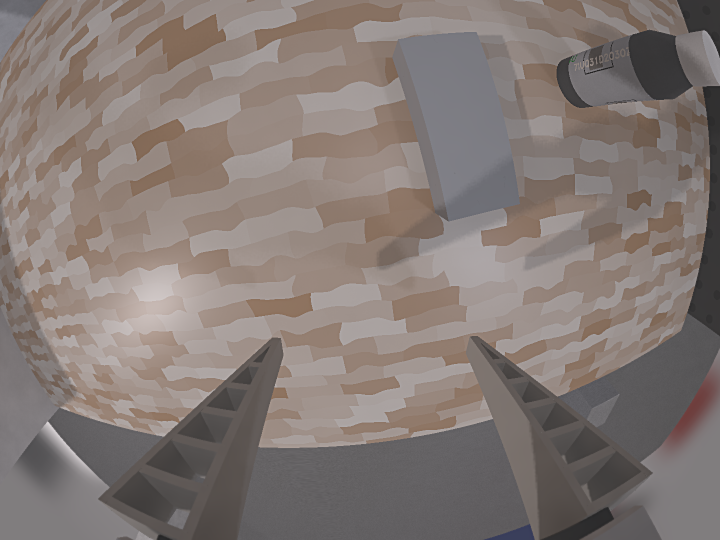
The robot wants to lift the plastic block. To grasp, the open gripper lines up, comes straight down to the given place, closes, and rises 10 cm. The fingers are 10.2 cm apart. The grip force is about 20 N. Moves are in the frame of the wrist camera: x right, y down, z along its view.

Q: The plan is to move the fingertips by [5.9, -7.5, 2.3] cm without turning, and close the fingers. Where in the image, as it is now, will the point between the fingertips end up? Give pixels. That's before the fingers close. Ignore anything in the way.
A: [467, 217]

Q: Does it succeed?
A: No.
